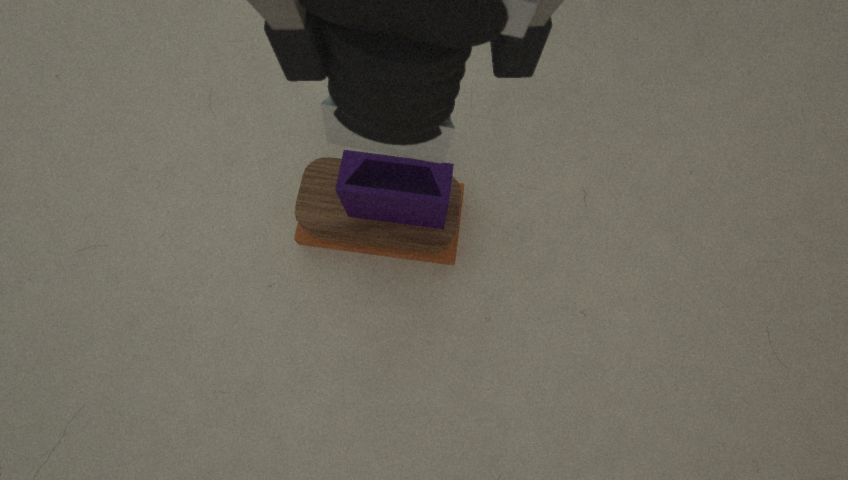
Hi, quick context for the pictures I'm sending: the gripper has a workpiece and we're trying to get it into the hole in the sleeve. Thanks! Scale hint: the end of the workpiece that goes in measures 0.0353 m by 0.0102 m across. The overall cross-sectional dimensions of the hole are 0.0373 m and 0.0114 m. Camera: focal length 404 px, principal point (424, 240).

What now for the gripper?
Swing the workpiece's back end 7.1° to the left and 2.5° toward the viewer, pivoting on its tip. Move the workpiece 0.6 mm to the right and 2.2 mm away from the viewer. Then slide it straight in.

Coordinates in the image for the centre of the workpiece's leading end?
(388, 140)

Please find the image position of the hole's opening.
(395, 176)

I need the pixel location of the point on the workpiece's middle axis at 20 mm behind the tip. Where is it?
(392, 96)

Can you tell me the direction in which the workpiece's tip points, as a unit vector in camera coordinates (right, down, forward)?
[-0.13, 0.34, 0.93]

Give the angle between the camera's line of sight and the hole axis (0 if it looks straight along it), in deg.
25.7°

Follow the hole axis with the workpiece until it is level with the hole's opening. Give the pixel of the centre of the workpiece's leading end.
(394, 182)
